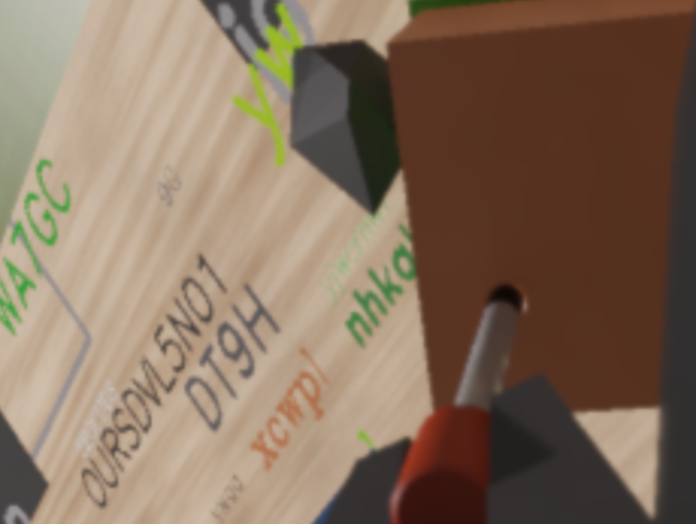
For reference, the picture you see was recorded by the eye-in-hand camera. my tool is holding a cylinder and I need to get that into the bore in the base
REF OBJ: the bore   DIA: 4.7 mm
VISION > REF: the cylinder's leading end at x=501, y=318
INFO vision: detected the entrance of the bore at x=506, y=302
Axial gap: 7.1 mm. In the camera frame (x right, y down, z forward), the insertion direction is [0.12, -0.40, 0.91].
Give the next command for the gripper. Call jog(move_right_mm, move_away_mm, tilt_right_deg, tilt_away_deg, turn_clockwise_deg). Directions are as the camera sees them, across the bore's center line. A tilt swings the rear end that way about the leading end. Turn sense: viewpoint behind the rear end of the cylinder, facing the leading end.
jog(0.1, 0.1, 0, 0, 0)
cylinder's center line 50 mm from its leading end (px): x=456, y=470
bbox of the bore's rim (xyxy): [488, 285, 523, 319]
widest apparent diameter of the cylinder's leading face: 34 px
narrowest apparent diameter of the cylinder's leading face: 33 px
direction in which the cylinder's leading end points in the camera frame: [0.12, -0.40, 0.91]
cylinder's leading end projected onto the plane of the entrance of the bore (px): x=505, y=302
